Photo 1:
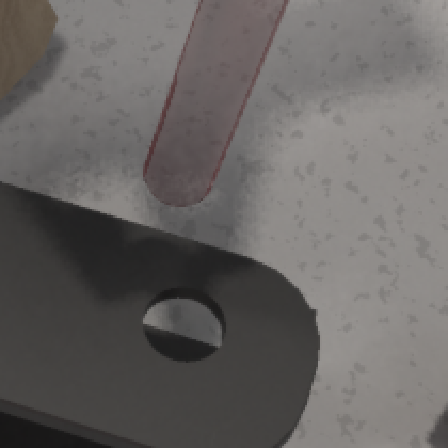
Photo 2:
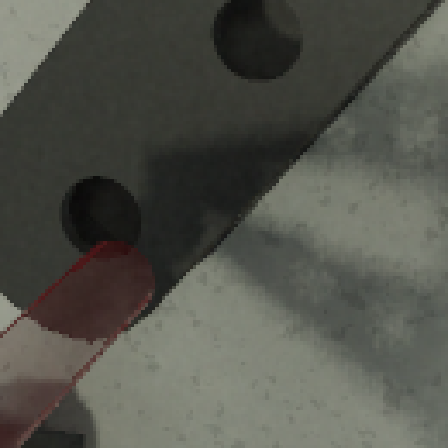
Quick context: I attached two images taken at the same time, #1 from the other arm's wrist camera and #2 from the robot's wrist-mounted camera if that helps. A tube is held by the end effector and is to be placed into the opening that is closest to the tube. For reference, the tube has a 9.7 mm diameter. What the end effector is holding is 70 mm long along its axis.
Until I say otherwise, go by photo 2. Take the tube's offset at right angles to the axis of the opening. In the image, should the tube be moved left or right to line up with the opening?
Left
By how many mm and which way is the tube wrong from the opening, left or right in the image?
11 mm right
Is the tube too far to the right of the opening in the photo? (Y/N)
Y
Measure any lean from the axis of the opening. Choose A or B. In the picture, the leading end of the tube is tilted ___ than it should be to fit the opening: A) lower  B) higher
B
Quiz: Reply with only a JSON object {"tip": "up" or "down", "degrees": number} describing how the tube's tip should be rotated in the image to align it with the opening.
{"tip": "down", "degrees": 4}
